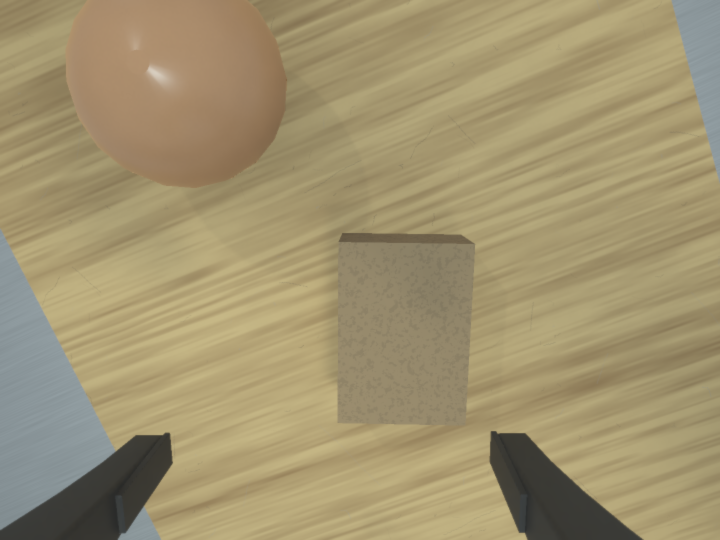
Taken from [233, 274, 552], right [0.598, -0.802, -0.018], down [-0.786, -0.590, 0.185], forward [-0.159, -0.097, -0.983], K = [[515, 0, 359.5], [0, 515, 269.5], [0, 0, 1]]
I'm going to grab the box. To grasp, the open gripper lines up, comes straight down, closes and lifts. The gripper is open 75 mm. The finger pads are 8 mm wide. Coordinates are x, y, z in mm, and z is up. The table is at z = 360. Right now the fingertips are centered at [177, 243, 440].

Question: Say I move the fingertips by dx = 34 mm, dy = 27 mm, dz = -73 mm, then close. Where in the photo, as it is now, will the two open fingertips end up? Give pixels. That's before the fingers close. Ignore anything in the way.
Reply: [237, 231] and [446, 229]

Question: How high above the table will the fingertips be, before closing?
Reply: 8 mm

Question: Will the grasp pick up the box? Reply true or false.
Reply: false
